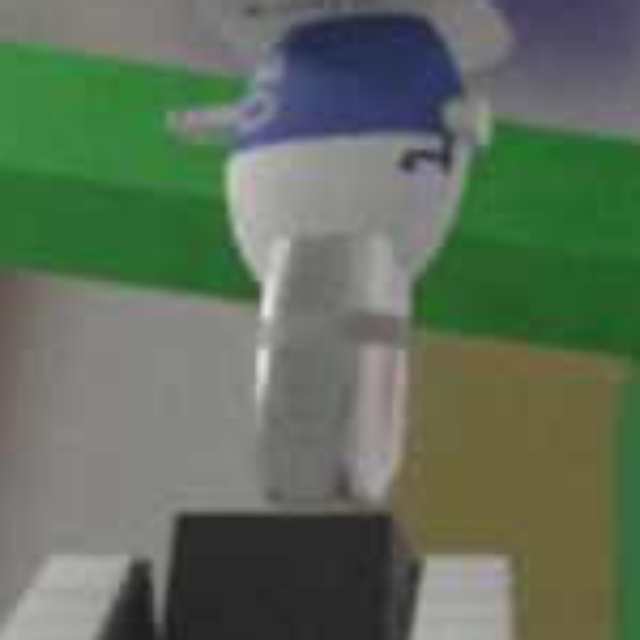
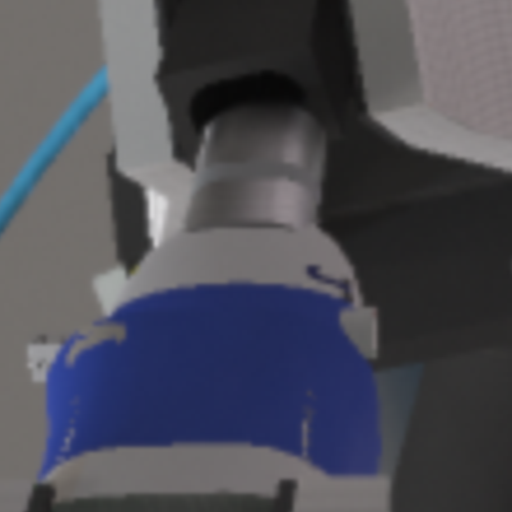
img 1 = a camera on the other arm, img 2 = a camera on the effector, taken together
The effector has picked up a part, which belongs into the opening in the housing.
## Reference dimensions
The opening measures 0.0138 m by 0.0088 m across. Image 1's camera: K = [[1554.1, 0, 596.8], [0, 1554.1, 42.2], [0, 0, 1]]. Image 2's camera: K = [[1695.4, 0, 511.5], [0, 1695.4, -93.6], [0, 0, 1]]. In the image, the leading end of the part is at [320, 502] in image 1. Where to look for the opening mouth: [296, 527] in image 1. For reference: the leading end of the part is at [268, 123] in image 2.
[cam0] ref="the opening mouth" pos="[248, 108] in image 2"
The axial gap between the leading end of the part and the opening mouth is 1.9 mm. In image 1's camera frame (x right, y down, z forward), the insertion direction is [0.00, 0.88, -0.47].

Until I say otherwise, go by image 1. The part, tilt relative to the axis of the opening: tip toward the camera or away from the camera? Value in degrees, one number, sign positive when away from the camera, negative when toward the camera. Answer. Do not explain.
3

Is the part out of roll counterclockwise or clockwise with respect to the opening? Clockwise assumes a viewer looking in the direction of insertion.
clockwise

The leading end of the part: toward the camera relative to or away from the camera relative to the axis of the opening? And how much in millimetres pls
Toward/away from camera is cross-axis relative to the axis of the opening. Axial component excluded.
toward, 1.7 mm

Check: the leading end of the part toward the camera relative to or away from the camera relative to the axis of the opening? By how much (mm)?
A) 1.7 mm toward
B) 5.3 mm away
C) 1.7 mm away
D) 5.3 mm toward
A

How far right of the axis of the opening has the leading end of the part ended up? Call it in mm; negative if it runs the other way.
1.8
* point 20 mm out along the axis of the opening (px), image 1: [316, 305]
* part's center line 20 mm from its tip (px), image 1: [338, 277]
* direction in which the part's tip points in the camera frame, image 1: [-0.01, 0.91, -0.42]
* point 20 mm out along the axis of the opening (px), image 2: [222, 213]
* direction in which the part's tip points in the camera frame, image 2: [-0.03, -0.47, 0.88]
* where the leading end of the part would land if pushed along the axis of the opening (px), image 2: [270, 114]
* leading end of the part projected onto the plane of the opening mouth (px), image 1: [318, 524]
